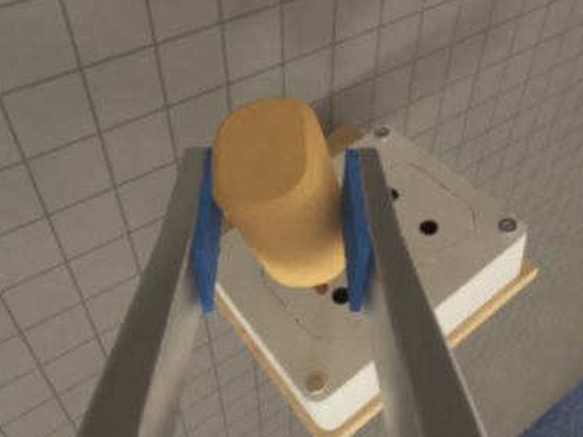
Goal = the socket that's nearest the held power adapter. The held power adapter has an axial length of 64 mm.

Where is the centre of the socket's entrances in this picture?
(322, 276)
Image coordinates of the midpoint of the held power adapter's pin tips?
(319, 259)
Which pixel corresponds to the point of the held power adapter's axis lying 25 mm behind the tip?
(301, 225)
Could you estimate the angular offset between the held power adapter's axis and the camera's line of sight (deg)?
25
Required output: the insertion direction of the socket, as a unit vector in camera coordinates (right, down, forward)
[0.21, 0.64, 0.74]
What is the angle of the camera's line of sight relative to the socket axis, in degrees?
31
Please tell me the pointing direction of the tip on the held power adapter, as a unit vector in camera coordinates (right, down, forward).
[0.26, 0.51, 0.82]
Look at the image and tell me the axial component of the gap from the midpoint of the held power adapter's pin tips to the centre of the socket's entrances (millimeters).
10
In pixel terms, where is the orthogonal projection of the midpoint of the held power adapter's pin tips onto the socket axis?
(317, 260)
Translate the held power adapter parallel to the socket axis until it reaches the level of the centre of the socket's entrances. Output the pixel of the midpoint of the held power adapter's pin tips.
(324, 275)
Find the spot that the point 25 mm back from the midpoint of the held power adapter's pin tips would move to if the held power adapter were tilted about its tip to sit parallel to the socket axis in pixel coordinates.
(305, 213)
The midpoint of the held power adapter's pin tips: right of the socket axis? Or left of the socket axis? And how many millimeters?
1 mm right
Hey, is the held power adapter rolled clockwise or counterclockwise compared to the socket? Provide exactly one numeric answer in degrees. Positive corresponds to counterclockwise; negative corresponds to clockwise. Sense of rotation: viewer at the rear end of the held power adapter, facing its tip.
-35
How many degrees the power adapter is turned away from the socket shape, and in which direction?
35° clockwise
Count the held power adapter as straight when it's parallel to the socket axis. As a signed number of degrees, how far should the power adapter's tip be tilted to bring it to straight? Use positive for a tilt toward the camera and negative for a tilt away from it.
+8°
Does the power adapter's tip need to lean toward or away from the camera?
It needs to lean toward the camera.
